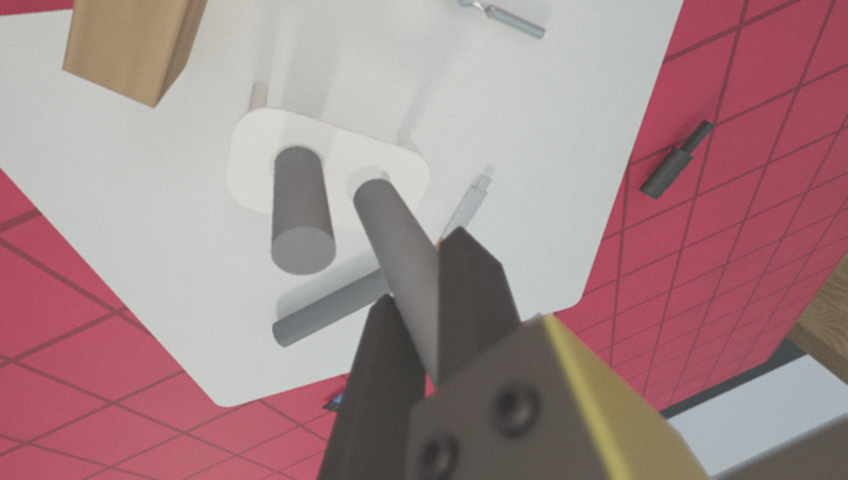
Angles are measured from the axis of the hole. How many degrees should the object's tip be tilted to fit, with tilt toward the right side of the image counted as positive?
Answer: 5°
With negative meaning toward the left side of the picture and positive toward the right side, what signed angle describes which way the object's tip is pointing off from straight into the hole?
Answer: -5°
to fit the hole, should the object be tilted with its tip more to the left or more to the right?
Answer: right
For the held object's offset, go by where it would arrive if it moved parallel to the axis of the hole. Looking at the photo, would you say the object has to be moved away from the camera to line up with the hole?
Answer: Yes
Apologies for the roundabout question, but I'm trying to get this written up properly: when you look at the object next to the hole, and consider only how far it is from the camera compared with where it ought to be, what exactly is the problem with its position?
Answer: It's too close to the camera
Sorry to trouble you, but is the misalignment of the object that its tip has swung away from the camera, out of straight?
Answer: Yes
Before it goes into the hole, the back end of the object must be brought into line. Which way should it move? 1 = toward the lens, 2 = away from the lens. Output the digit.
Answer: 2
